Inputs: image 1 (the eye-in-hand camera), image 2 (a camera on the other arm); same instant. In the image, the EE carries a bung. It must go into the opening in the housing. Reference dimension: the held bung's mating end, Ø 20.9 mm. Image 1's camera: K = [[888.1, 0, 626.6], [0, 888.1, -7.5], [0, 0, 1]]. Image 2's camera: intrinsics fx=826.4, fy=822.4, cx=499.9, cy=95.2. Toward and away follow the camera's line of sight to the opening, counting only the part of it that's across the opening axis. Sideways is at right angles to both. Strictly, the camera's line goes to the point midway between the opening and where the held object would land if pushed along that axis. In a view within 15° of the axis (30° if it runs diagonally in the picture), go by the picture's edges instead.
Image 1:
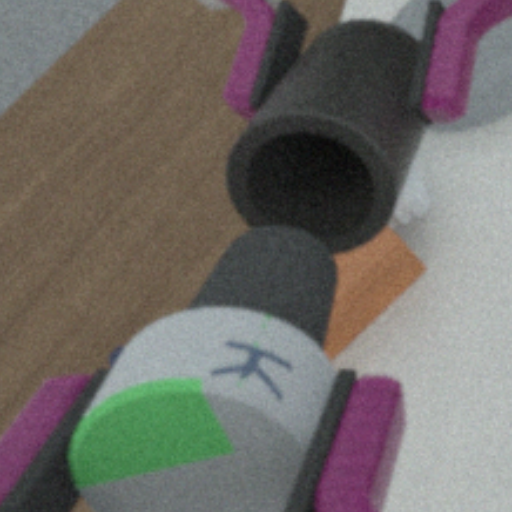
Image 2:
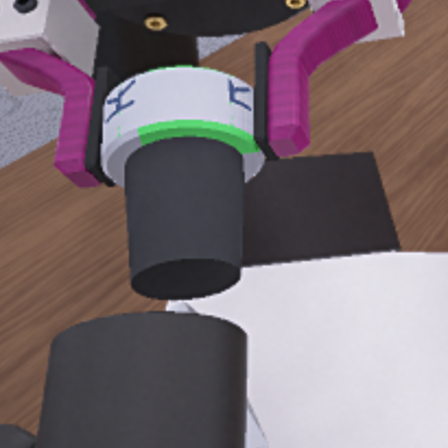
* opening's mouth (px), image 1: (310, 187)
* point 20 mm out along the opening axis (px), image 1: (266, 265)
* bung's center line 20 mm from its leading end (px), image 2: (186, 181)
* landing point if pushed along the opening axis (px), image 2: (182, 351)
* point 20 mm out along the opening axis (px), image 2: (162, 226)
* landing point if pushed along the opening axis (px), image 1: (306, 224)
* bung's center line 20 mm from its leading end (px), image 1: (239, 369)
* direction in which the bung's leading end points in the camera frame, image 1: [-0.08, -0.38, 0.92]
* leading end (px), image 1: (280, 273)
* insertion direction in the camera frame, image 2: [0.14, 0.84, -0.53]
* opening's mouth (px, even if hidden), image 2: (153, 341)
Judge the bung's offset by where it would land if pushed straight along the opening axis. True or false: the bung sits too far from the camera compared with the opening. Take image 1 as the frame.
True
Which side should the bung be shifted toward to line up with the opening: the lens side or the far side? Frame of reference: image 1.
the lens side
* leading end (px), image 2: (187, 280)
